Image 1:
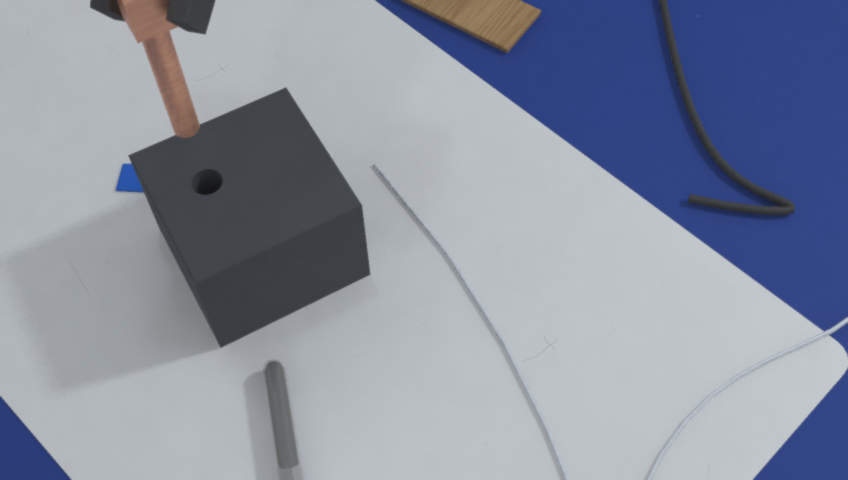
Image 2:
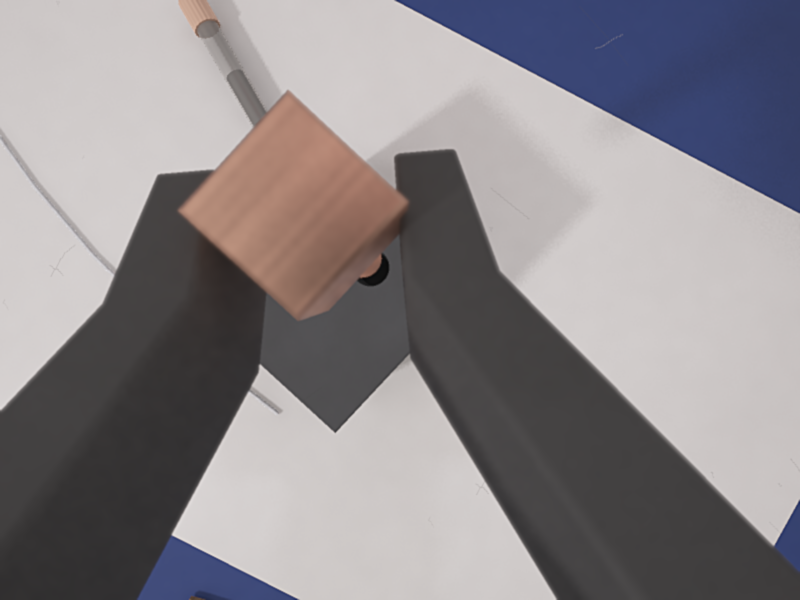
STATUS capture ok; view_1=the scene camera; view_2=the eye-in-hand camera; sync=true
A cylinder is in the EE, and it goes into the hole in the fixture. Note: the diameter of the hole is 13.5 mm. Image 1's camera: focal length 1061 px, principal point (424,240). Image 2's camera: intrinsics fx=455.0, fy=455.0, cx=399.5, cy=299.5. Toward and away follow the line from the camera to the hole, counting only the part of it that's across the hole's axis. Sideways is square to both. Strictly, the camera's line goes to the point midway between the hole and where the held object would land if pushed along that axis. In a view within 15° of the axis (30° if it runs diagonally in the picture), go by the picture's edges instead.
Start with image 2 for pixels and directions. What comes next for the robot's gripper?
It's lined up and straight, so guide it straight in.
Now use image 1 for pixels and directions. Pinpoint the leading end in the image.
(186,127)
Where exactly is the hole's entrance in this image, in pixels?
(206,181)
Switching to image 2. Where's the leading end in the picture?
(361,257)
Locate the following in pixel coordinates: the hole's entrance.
(370,267)
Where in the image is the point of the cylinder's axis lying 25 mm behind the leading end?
(352,250)
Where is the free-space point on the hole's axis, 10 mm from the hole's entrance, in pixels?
(368,266)
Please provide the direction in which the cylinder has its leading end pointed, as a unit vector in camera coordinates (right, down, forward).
[0.00, -0.03, 1.00]
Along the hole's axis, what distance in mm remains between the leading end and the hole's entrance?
39.0 mm
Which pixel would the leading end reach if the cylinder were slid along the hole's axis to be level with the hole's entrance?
(371,264)
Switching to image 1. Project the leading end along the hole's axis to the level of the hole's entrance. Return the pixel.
(205,183)
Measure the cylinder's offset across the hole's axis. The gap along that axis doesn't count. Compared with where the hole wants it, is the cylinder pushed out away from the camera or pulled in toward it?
Pulled in
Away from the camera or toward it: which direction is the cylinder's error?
Toward the camera.
